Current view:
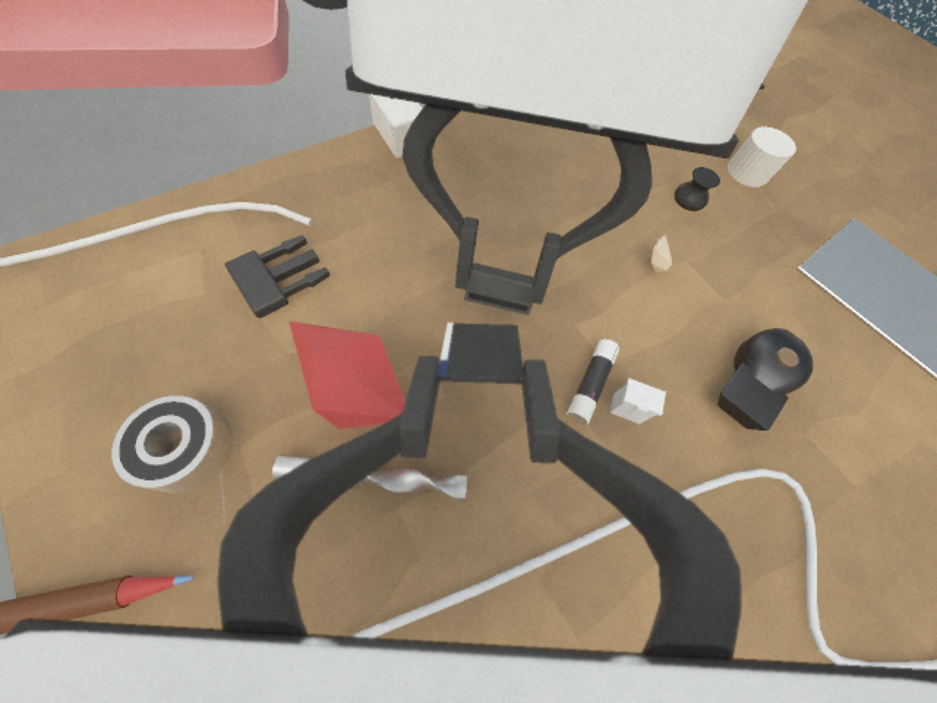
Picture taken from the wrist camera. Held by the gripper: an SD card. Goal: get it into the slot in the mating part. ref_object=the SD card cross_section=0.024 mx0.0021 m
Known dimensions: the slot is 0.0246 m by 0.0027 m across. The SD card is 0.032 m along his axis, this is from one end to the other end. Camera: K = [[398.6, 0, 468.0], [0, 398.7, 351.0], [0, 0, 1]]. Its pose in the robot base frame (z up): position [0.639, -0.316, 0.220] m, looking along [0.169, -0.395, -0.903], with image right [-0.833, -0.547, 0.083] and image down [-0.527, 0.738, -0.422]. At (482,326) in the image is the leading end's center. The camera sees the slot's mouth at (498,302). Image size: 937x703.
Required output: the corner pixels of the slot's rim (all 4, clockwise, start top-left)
(469,292), (528,306), (526,311), (468,297)

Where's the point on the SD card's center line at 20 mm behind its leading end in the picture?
(481,357)

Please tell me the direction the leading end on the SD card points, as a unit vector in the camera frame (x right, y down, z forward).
[0.05, -0.52, 0.85]

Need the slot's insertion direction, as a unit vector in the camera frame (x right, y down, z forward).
[0.14, -0.63, 0.76]

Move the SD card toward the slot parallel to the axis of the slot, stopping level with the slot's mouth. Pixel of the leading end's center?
(490,286)

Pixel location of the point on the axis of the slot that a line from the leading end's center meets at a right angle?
(491,343)

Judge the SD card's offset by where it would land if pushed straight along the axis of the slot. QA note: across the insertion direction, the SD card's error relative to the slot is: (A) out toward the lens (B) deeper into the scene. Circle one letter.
A

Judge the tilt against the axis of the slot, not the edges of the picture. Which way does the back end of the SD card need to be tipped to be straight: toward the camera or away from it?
The back end needs to be tipped away from the camera.

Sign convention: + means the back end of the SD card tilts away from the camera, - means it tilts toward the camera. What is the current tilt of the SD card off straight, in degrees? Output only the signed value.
-8.8

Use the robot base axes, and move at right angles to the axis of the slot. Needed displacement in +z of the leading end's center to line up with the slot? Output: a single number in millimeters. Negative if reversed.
-6

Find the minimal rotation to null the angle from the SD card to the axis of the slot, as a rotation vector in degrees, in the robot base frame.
[-9, -2, -4]

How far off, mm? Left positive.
4 mm

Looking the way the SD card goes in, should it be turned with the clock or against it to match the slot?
With it

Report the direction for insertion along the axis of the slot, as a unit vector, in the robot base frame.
[0.34, -0.84, -0.41]

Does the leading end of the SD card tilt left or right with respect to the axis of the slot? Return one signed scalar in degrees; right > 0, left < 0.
-4.5

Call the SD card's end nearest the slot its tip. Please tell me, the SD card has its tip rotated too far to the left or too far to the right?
Too far to the left.
